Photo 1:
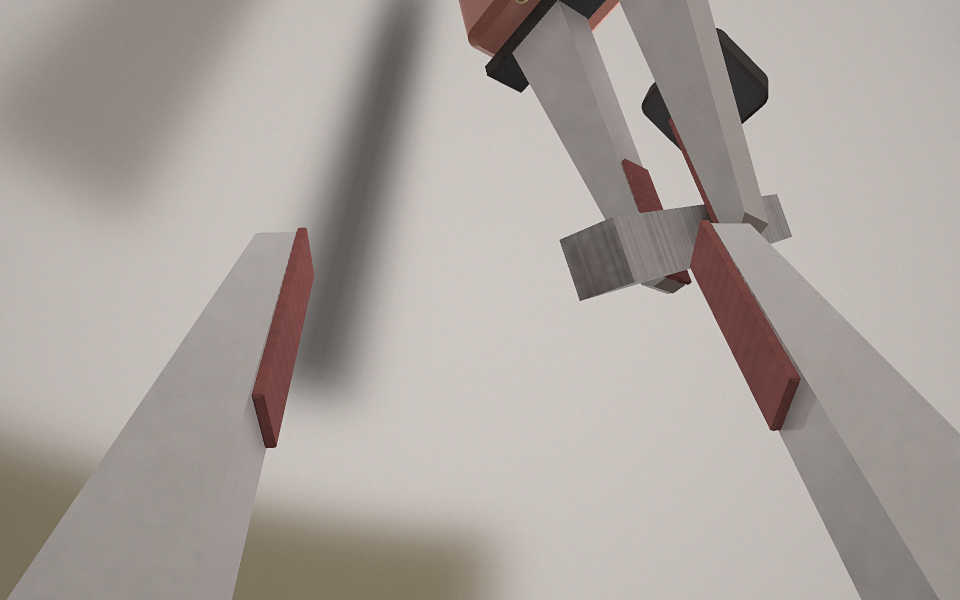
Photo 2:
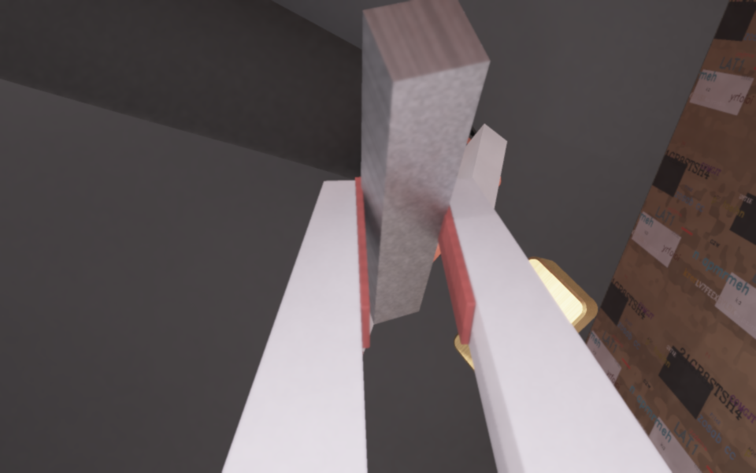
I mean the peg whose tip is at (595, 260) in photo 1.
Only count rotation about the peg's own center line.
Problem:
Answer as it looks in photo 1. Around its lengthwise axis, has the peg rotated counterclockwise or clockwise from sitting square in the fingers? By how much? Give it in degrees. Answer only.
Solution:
15° clockwise

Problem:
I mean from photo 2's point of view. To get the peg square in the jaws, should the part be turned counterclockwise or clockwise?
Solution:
clockwise

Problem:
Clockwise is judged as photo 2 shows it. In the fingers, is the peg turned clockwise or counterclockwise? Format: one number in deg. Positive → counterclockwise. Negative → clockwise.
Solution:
15

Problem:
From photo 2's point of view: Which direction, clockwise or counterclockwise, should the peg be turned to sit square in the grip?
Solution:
clockwise
